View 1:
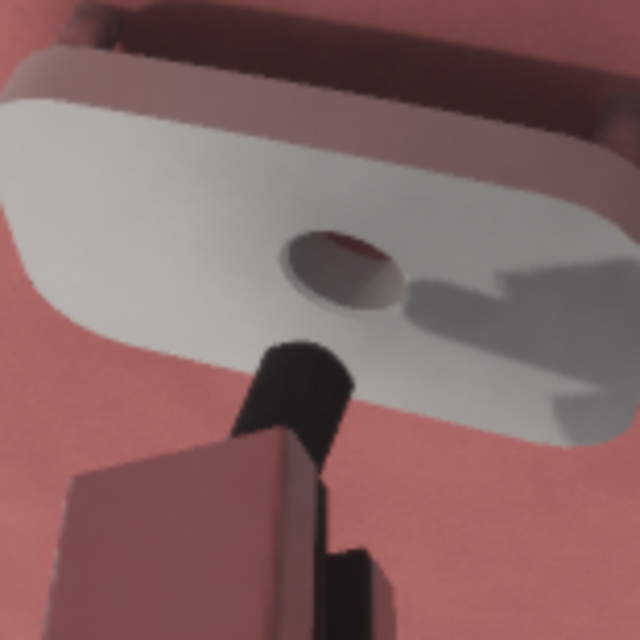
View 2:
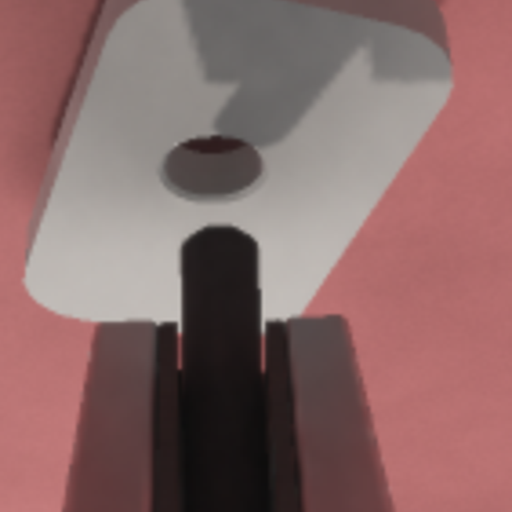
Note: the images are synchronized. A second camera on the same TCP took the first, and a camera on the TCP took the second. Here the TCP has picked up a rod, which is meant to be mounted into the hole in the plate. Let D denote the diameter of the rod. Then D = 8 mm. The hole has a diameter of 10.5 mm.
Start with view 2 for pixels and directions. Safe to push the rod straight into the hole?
Yes. It's lined up and straight, so guide it straight in.

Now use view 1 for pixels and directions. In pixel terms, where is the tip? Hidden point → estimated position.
[313, 360]

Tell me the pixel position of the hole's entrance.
[344, 276]

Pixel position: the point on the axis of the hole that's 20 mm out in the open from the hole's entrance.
[264, 471]

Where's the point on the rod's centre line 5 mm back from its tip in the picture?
[293, 410]

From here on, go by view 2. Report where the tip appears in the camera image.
[219, 239]

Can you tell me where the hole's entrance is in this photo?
[213, 171]

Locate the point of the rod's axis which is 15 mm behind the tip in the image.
[222, 368]

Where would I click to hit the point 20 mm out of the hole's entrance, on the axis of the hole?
[217, 335]

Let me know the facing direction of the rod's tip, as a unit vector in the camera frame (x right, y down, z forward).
[-0.08, -0.86, 0.50]

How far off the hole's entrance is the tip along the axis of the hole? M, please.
0.009 m

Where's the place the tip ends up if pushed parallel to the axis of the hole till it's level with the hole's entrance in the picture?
[218, 171]

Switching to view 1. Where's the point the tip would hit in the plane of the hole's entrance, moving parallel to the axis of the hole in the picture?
[346, 280]
